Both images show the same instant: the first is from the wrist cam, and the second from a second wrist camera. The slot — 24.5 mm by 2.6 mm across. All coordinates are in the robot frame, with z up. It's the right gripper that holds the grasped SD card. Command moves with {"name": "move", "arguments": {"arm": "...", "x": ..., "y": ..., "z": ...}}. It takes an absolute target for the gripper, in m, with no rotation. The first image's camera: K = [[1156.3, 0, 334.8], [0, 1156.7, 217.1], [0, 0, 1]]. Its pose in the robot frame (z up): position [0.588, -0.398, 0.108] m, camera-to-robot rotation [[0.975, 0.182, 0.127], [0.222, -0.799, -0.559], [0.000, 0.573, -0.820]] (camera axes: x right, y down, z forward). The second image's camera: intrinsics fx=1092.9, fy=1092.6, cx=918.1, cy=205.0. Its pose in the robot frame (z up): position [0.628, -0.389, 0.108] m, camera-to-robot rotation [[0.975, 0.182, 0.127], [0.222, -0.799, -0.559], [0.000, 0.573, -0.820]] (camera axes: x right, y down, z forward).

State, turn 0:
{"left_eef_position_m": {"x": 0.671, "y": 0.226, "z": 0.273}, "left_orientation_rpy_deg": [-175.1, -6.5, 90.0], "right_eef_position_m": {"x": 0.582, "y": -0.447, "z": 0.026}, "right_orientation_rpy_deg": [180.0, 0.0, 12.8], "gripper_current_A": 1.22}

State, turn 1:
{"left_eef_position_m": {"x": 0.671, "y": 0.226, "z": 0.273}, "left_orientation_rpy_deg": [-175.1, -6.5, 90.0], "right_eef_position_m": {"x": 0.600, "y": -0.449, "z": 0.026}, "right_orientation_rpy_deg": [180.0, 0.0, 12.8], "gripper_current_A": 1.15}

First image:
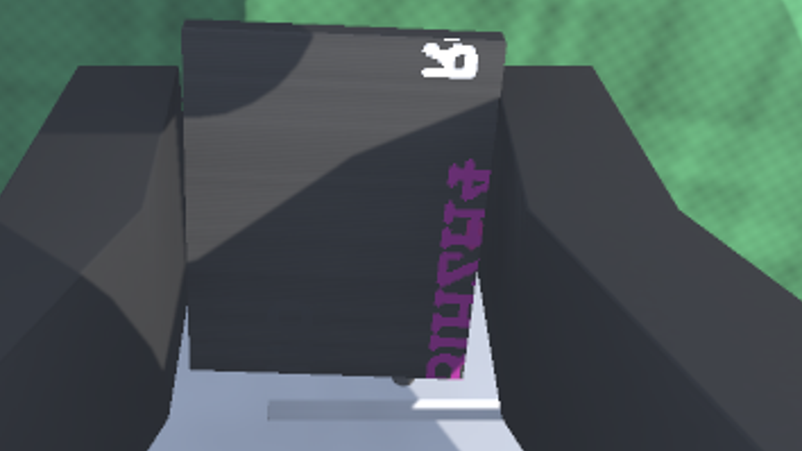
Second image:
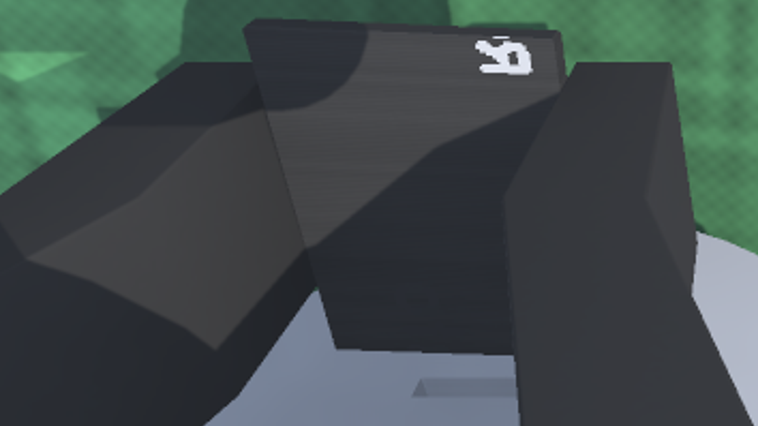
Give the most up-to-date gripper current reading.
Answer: 1.15 A
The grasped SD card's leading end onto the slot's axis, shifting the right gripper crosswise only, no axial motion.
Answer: {"name": "move", "arguments": {"arm": "right", "x": 0.607, "y": -0.447, "z": 0.028}}
